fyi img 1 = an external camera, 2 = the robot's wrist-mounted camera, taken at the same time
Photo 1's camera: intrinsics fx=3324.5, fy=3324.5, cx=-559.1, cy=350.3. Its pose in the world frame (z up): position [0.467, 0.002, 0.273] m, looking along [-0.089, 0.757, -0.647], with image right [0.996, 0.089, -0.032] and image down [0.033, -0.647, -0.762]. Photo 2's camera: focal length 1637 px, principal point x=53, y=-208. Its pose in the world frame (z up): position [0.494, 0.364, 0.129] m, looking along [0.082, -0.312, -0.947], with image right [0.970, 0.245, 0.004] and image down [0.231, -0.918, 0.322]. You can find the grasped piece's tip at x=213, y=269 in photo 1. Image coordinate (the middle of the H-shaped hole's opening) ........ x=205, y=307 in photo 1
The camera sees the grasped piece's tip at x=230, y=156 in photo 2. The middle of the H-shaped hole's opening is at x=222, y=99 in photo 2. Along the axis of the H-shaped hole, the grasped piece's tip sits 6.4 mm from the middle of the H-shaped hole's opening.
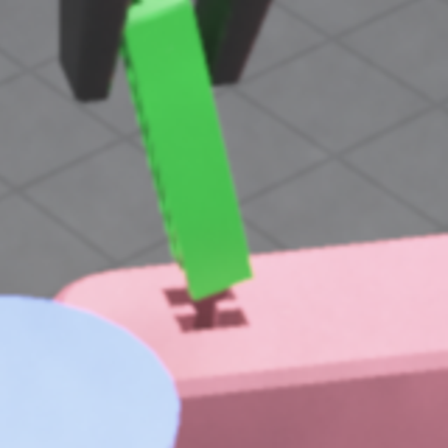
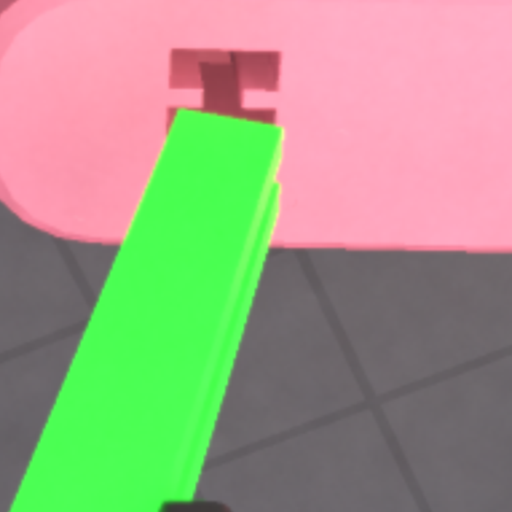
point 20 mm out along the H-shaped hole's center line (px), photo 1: x=226, y=171
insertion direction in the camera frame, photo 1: [0.03, 0.76, 0.65]
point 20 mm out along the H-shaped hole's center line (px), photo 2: x=255, y=260
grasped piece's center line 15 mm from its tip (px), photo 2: x=177, y=303
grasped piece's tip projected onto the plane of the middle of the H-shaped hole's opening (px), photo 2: x=221, y=110
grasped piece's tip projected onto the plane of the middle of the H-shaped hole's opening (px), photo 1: x=207, y=311
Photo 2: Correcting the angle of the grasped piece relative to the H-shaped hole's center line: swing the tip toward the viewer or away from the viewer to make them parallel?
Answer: away
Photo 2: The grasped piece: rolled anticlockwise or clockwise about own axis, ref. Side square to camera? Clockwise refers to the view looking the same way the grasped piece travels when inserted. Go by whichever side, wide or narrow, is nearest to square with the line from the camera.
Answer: anticlockwise
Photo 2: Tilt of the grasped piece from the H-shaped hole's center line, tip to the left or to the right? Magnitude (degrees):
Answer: 19 deg right
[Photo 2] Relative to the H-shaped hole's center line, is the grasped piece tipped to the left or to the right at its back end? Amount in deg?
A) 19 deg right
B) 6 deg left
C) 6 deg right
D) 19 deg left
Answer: D
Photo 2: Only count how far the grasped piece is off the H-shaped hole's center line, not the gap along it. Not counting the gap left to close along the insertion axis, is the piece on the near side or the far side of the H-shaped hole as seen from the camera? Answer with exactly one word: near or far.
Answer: far
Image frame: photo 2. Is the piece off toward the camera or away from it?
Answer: away
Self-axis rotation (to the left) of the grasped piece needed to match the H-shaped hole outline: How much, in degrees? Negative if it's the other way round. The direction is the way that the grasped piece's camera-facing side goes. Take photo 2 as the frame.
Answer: -2
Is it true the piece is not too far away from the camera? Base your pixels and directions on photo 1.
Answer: Yes
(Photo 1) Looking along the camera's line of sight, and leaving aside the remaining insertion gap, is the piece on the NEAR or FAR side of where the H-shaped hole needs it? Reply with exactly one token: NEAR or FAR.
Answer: NEAR
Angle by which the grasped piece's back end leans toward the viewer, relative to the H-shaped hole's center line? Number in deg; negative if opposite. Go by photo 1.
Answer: 14
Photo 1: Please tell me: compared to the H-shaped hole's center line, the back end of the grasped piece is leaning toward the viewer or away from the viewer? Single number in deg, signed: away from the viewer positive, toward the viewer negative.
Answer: -14
